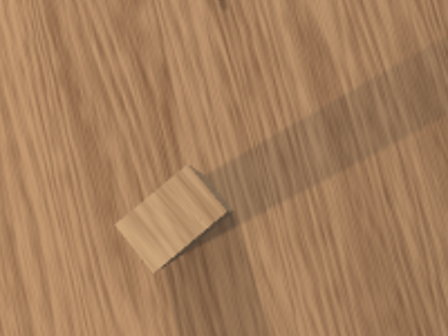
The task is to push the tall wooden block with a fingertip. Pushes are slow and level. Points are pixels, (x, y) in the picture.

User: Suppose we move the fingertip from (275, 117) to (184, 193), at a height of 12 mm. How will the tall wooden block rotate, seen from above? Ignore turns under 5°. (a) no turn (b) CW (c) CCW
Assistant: c
